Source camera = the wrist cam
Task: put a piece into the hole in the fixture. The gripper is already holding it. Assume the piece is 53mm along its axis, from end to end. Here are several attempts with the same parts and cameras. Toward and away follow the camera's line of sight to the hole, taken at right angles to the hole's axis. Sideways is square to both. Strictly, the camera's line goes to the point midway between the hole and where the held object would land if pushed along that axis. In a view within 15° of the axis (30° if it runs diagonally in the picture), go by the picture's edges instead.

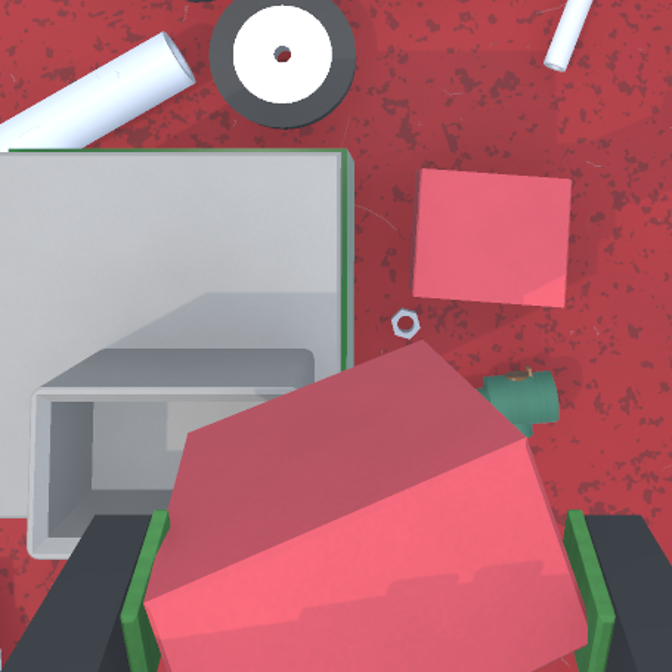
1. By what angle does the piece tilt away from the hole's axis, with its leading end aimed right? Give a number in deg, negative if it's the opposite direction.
-8

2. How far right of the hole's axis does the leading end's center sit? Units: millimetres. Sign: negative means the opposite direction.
26.0

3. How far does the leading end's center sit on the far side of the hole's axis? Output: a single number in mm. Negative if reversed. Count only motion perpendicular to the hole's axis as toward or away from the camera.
-19.7

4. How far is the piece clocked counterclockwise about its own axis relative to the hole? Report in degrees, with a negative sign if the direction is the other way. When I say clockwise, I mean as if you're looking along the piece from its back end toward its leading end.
19

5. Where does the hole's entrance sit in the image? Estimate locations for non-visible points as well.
(164, 473)

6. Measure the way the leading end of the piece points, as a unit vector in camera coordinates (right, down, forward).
[-0.15, 0.05, 0.99]

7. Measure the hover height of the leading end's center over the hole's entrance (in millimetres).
7.7

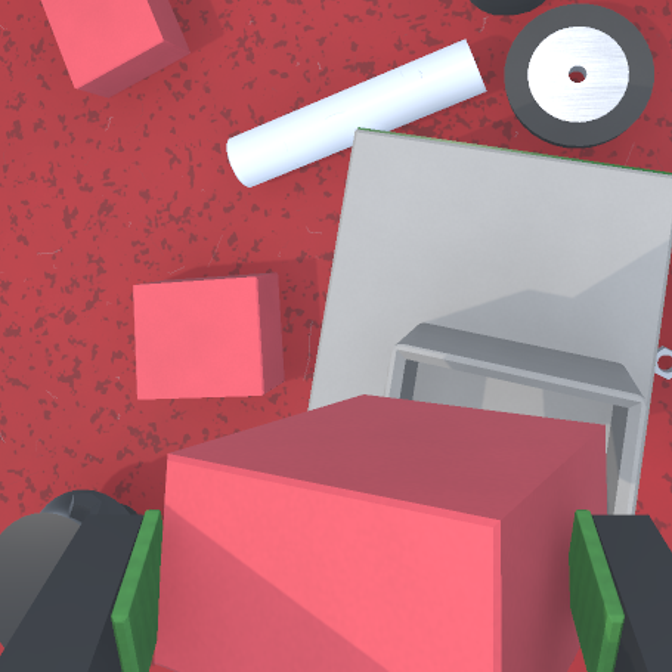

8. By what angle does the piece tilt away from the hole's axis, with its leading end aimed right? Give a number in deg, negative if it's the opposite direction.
16

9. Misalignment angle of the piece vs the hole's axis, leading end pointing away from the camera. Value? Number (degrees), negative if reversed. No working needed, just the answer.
0

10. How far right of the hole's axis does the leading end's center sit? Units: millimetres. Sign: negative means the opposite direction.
-3.9

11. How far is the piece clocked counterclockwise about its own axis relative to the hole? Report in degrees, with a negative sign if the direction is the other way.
9

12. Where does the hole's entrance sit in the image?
(503, 448)

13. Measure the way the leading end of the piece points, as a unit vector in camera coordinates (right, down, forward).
[0.48, 0.15, 0.86]

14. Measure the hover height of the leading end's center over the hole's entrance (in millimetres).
22.4

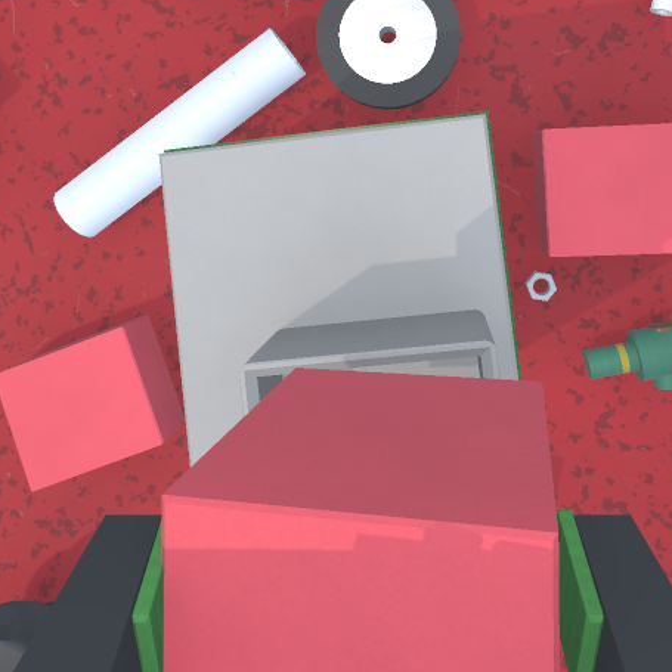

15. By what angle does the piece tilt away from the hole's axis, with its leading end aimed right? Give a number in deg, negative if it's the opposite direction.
6

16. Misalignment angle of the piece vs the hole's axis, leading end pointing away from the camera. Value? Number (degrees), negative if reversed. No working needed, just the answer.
-2

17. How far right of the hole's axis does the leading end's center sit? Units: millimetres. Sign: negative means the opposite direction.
7.9

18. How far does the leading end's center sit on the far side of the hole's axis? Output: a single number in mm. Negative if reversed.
-4.4

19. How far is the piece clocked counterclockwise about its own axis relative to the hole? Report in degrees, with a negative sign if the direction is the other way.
-7

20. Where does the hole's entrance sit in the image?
(373, 434)

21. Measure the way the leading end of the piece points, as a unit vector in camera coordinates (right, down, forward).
[0.20, 0.02, 0.98]

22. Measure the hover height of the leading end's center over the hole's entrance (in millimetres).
12.2

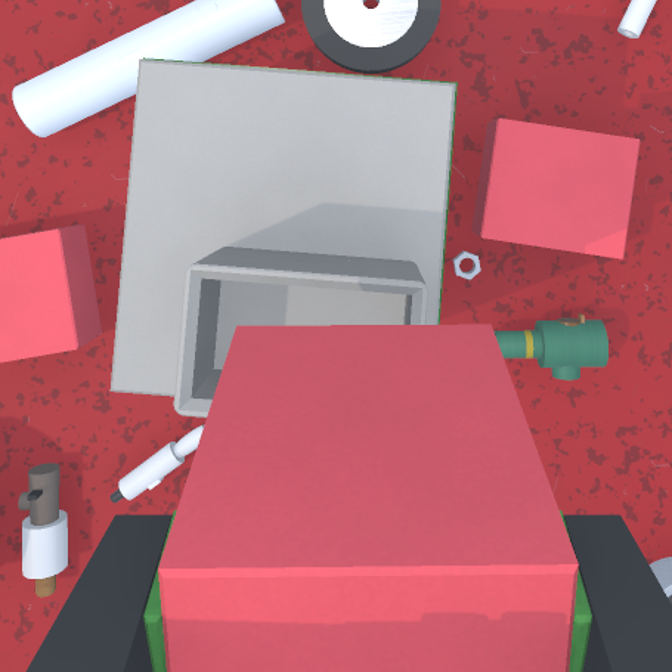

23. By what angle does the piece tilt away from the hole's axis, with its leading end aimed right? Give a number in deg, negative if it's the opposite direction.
-1

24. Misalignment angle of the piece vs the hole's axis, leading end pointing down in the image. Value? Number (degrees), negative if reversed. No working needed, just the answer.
-16

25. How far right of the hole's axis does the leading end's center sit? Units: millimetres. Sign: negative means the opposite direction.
13.4

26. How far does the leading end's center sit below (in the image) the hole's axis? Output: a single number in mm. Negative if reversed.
0.7

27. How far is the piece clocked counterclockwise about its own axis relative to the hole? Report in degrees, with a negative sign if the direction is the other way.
4

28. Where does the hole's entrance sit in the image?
(301, 348)

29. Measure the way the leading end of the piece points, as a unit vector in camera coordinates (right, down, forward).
[-0.02, -0.25, 0.97]

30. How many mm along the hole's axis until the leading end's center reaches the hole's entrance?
Unclear from nearly end-on: about 15 to 32 mm. A look from the side would help.

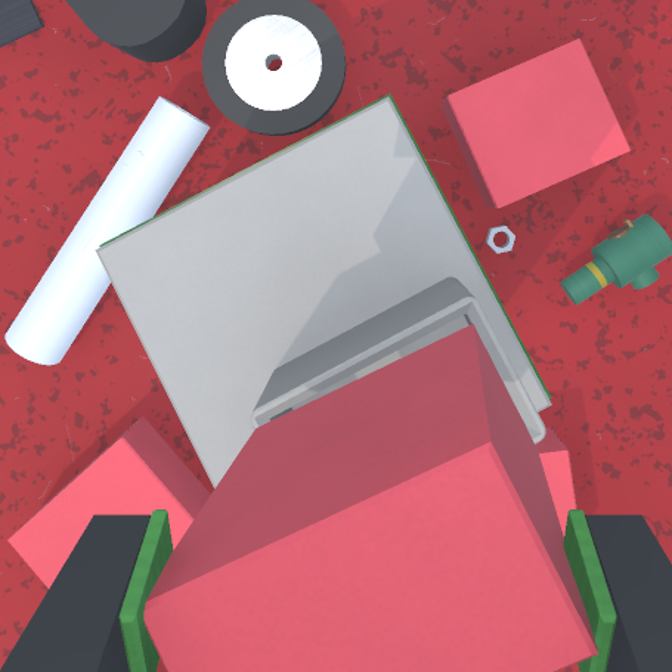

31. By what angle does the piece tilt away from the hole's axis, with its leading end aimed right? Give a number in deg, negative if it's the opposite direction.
6

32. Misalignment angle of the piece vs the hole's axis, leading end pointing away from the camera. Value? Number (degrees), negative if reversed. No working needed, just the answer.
-3

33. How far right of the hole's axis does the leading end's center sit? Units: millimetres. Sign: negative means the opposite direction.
-1.0

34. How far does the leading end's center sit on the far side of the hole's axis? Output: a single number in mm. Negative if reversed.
-2.7

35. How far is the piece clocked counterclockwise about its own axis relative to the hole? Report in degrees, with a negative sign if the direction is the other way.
-1

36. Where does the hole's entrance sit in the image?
(398, 425)

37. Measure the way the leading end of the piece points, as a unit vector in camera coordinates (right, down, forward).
[0.11, 0.00, 0.99]

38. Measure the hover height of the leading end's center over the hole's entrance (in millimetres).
14.2

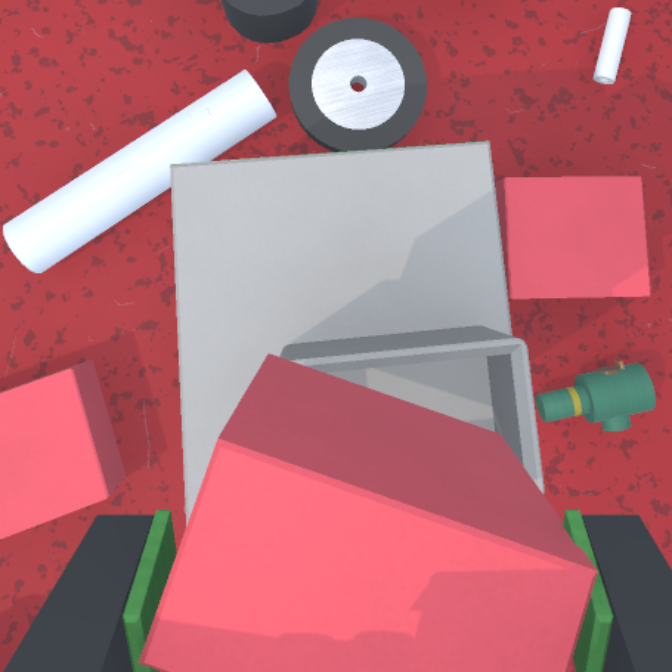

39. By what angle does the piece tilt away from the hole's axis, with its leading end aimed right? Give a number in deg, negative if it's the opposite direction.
3

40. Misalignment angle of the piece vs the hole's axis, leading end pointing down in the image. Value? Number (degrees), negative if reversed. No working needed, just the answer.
-4

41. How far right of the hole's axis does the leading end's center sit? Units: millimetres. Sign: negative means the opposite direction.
-10.5

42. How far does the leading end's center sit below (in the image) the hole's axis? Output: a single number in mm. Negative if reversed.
1.6

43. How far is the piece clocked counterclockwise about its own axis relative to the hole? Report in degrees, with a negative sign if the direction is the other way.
-24

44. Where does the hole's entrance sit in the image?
(410, 432)

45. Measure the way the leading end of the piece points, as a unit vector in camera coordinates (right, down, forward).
[-0.03, 0.10, 0.99]

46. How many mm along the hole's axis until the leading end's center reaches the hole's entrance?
Unclear from nearly end-on: about 5 to 22 mm. A look from the side would help.

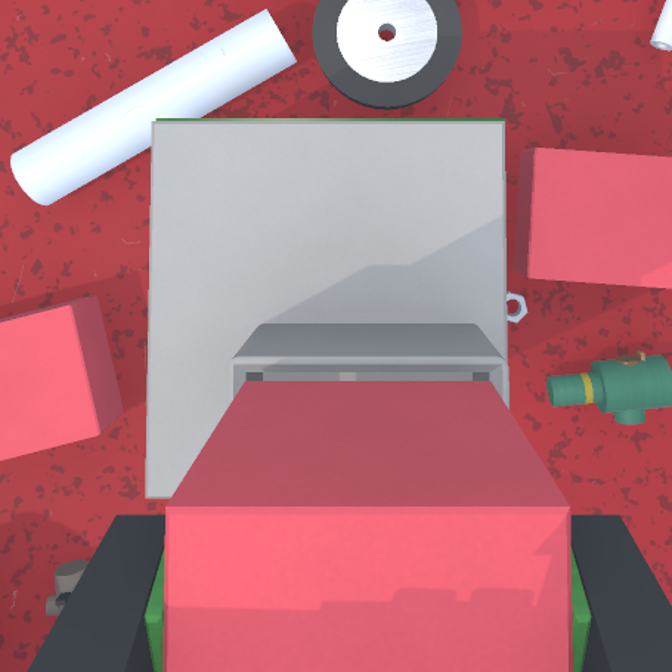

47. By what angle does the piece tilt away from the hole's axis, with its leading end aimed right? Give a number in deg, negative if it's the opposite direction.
0

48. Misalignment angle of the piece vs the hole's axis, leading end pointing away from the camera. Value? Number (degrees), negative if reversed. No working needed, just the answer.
0

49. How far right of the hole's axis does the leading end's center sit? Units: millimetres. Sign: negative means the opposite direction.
0.0

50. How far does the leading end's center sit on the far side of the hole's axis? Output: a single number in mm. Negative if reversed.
0.0

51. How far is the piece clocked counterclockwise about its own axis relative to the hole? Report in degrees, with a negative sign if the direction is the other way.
0

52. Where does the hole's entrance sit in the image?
(367, 446)

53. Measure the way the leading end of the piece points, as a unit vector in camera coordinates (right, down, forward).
[0.00, 0.06, 1.00]

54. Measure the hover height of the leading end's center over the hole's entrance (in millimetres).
1.5

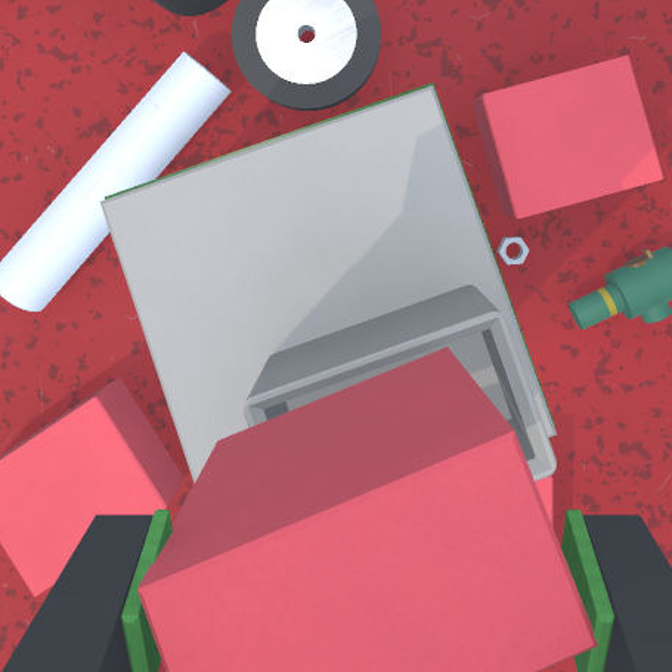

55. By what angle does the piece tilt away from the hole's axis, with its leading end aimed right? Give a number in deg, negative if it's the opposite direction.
-2

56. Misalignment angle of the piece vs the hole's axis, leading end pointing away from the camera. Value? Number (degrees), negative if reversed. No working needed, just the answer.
3

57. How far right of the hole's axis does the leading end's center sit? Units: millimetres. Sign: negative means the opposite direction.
-7.8

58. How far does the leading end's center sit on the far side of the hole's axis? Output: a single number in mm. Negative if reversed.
1.8

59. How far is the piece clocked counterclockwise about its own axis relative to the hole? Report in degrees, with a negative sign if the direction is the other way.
2

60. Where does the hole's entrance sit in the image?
(400, 437)

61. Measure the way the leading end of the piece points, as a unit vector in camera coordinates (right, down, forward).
[-0.04, 0.09, 0.99]

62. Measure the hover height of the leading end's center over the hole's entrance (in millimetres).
3.6
